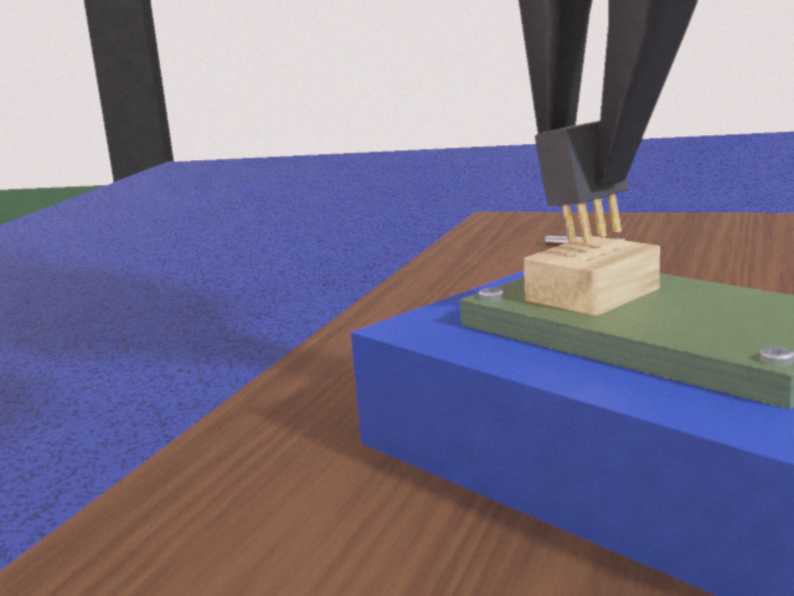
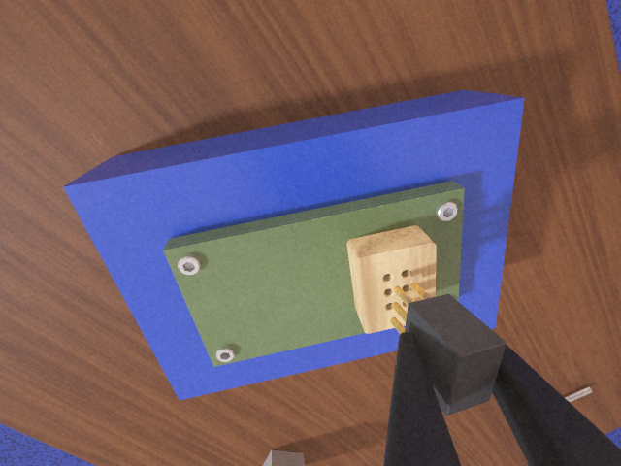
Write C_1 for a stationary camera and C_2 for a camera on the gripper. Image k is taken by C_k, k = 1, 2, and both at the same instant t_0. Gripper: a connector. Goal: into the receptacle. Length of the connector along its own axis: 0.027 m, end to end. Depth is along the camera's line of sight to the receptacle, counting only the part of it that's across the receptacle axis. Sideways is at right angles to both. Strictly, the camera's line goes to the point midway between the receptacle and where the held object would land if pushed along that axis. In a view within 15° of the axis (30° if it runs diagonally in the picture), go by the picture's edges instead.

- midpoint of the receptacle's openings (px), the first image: [591, 252]
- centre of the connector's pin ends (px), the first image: [594, 236]
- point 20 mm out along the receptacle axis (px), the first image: [590, 169]
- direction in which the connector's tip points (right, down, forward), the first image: [0.21, 0.96, 0.16]
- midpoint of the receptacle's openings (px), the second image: [398, 290]
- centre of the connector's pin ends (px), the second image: [403, 303]
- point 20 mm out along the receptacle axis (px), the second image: [430, 345]
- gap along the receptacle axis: 3.6 mm
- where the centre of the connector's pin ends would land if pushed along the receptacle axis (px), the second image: [398, 294]
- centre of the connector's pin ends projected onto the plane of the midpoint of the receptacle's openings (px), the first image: [595, 251]
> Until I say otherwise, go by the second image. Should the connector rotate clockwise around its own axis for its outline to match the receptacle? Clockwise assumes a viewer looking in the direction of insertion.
no
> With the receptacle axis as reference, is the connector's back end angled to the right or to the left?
right
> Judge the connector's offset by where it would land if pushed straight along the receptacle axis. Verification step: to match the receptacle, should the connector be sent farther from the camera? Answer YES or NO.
NO
